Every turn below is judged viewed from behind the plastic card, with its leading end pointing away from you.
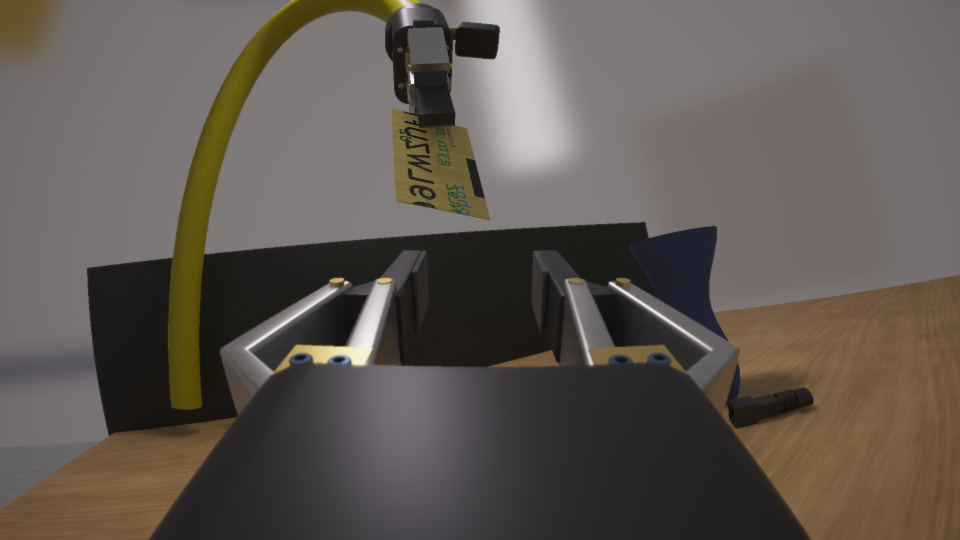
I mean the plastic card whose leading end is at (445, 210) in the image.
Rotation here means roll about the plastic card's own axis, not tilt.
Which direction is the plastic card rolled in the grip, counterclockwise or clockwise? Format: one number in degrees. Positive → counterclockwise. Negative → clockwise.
+22

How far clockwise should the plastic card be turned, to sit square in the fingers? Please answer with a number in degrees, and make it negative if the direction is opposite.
+22
